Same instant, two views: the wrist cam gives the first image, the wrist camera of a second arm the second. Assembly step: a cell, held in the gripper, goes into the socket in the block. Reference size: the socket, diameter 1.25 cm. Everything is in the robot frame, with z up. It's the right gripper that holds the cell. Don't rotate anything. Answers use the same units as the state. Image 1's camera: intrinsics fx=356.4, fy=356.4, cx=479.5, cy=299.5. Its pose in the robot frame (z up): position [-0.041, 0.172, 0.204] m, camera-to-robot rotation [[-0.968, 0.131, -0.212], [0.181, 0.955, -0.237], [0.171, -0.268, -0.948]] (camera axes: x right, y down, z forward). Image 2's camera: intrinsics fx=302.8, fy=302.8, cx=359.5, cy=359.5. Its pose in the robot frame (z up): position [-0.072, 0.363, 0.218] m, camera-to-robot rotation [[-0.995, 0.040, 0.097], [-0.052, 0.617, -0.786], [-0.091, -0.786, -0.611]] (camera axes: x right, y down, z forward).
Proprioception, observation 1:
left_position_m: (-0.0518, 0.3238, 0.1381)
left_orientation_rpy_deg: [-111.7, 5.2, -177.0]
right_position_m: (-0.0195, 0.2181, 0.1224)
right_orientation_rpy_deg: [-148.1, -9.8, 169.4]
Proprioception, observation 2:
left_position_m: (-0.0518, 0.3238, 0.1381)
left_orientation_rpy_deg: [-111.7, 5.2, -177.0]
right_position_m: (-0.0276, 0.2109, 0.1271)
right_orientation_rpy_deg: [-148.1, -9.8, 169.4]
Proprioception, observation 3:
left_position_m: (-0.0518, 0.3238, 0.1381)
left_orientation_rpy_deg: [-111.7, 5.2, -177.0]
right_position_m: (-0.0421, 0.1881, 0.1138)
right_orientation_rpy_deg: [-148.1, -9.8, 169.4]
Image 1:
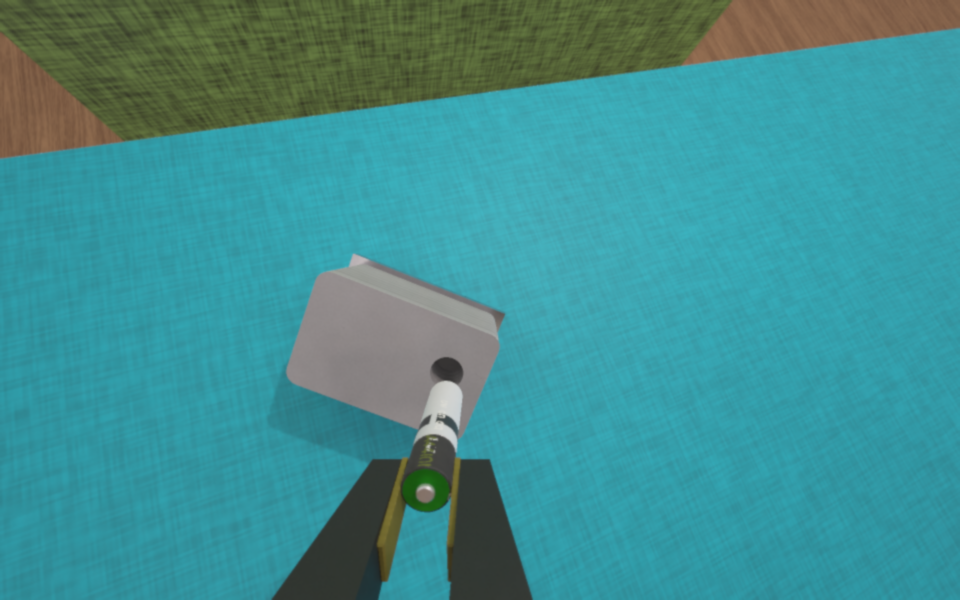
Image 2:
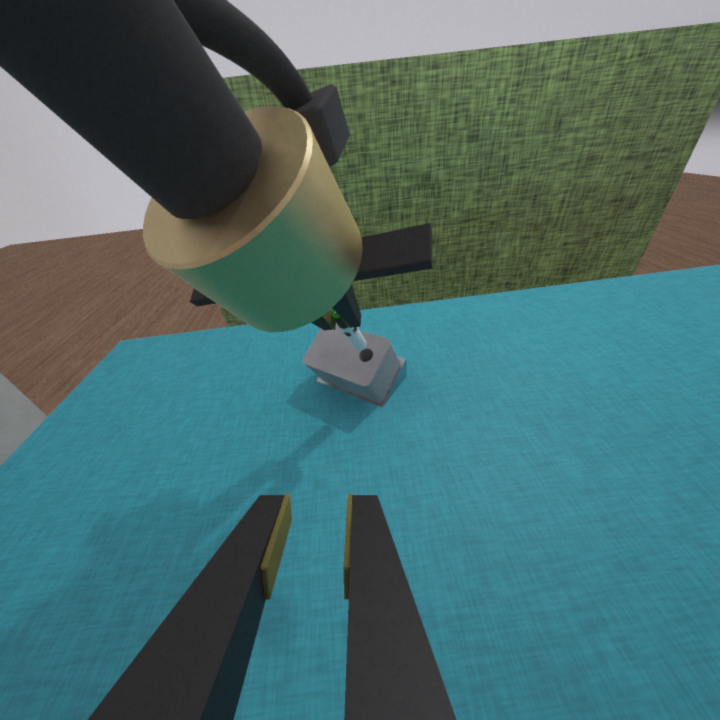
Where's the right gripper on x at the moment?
-0.0421 m
